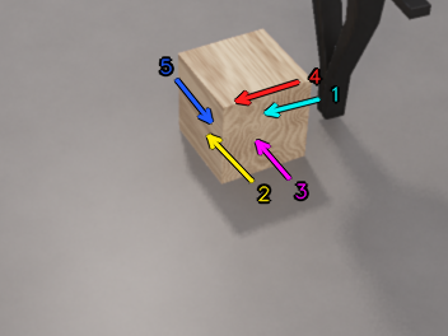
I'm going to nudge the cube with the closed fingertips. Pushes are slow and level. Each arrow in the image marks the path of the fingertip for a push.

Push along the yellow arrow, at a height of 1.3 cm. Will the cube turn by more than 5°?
Yes
